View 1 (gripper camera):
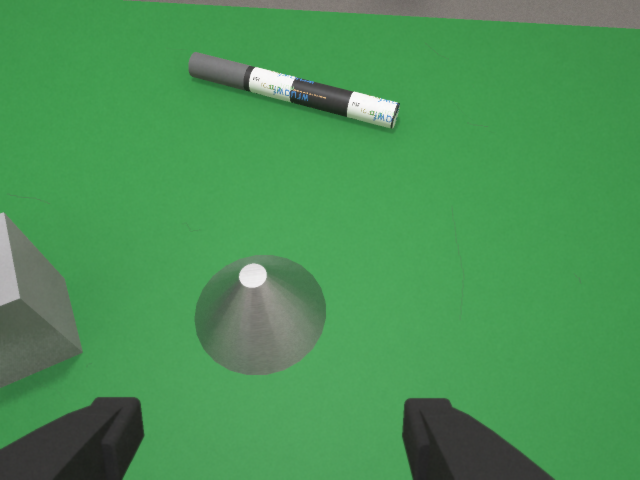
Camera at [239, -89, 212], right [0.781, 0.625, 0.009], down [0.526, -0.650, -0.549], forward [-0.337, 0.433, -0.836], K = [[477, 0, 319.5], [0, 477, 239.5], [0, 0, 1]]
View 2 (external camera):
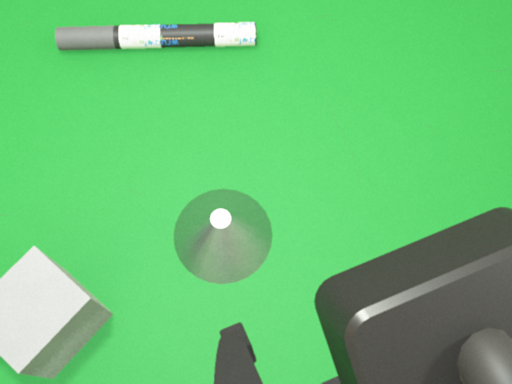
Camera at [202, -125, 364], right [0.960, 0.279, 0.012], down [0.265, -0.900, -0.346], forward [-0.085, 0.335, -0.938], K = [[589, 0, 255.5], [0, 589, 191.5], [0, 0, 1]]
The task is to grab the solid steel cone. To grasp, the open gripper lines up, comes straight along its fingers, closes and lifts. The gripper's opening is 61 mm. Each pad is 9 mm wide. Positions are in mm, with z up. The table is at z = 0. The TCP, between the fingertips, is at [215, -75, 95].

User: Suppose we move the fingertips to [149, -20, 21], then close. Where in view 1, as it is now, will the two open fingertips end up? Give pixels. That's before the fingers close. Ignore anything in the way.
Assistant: [191, 265] and [323, 266]

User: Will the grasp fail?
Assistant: Yes

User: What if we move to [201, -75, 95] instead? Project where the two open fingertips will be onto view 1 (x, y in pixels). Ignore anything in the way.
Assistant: [106, 381] and [356, 382]

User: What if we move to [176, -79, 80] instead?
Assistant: [59, 352] and [273, 353]

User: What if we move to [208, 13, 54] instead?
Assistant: [338, 249] and [493, 250]
